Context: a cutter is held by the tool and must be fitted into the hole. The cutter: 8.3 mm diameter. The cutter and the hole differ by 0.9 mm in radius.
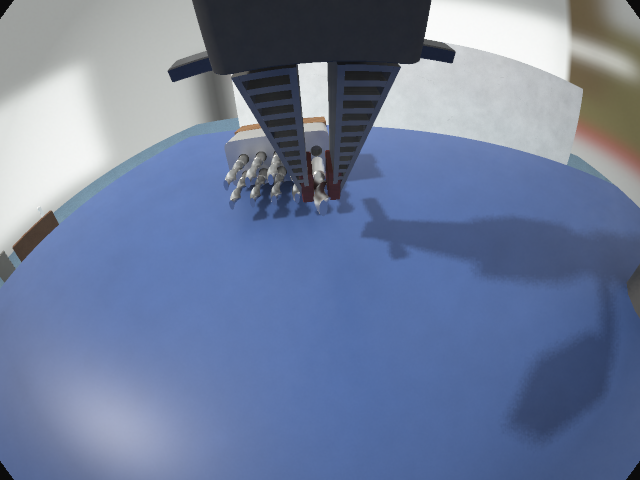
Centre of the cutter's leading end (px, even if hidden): (317, 161)
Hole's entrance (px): (316, 150)
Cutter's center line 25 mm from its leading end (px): (318, 173)
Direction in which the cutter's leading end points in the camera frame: [-0.05, -0.58, 0.81]
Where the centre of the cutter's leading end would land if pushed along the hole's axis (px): (315, 146)
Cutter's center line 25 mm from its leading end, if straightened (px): (318, 175)

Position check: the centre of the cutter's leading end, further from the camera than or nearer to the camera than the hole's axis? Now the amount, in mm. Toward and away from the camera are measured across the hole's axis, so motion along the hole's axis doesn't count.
3.7 mm nearer

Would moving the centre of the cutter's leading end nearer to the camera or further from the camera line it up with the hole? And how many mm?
3.7 mm further

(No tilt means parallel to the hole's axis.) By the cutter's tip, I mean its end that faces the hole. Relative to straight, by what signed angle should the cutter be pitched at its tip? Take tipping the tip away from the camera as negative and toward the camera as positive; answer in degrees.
+3°

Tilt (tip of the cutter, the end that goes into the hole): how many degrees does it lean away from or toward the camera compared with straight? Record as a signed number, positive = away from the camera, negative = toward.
3°
